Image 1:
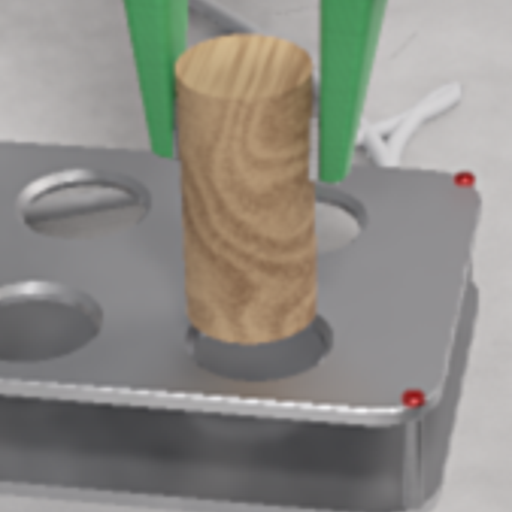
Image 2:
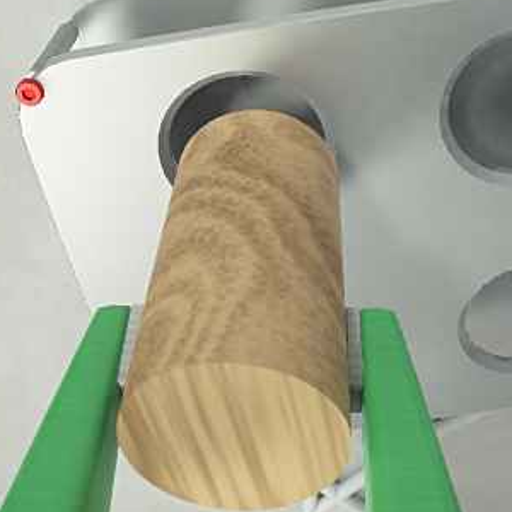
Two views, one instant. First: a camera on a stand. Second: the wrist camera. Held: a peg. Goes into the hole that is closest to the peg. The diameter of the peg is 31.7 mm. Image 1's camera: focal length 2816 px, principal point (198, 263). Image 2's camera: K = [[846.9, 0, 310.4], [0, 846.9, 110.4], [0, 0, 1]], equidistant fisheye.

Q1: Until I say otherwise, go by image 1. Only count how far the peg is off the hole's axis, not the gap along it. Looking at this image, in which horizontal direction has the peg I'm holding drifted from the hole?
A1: To the left.

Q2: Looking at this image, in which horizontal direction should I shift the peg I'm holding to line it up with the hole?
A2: To the right.

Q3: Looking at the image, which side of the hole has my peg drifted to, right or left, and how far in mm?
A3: Left, 2 mm

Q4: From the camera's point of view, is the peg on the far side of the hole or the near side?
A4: The far side
